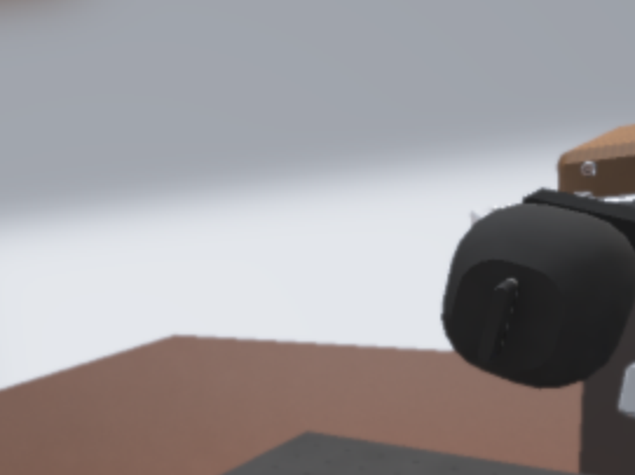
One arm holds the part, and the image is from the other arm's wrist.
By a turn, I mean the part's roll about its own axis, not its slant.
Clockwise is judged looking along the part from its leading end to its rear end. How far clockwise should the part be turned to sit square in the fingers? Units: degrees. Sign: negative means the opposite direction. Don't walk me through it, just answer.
-19
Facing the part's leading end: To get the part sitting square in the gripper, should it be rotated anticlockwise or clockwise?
anticlockwise
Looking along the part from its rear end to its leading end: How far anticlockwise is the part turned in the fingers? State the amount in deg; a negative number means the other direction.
+19
